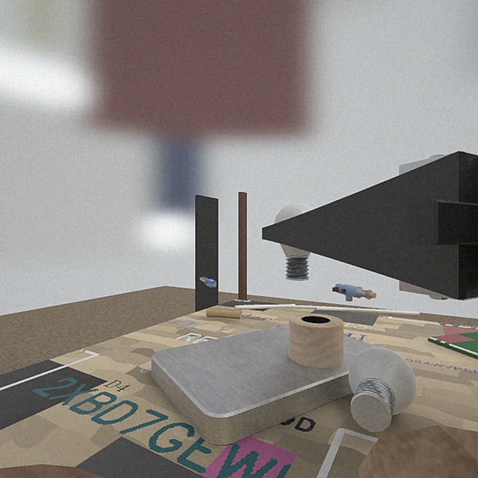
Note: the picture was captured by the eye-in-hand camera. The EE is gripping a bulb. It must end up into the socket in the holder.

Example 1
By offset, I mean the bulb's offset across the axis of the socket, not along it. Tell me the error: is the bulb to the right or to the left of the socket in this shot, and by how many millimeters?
To the left, 10.1 millimeters

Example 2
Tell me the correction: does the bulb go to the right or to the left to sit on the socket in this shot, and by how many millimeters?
To the right, 10.1 millimeters

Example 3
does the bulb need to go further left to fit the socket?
no

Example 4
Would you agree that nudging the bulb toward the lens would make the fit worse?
No

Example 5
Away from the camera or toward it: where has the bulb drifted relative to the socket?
Away from it
